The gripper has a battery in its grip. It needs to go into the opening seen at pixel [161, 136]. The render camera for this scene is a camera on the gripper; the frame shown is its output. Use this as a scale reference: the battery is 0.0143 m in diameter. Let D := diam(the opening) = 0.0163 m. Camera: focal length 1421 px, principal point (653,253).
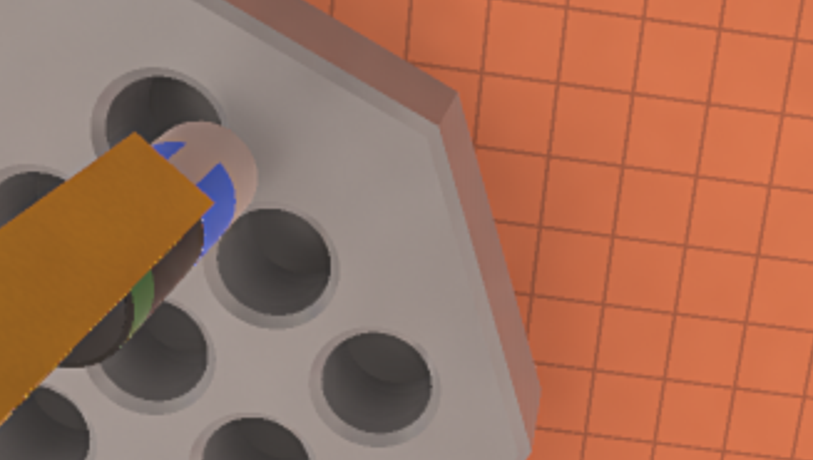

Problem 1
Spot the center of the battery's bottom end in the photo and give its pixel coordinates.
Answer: (204,172)

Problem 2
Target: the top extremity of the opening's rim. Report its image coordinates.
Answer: (154,78)

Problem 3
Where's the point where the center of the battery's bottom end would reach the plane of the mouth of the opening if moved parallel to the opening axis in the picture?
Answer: (218,159)

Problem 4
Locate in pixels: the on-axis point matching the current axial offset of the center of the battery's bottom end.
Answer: (145,148)

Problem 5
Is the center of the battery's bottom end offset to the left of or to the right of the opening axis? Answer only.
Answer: right

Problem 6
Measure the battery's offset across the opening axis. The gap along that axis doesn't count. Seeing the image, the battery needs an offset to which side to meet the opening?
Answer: The left

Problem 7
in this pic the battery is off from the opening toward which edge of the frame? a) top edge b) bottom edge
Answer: b
